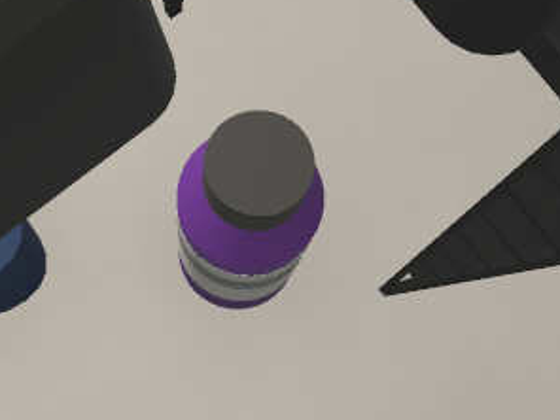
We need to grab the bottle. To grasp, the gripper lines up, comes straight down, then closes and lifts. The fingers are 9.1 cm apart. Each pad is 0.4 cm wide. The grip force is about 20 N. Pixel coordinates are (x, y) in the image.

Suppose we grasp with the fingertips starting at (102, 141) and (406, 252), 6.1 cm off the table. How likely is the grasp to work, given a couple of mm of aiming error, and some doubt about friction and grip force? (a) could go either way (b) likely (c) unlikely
b
